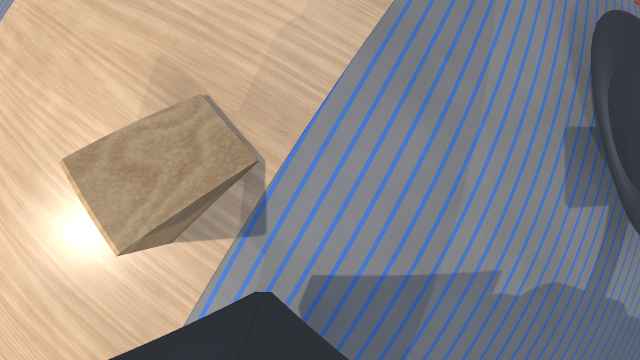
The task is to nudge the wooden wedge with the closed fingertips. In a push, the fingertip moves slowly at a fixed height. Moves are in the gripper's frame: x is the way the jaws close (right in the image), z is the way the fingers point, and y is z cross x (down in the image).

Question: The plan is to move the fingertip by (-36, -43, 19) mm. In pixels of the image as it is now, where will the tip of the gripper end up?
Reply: (174, 179)

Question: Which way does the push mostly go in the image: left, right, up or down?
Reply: up

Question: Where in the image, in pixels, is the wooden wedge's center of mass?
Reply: (157, 177)

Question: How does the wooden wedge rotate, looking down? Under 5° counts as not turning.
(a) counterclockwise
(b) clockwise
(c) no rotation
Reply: a
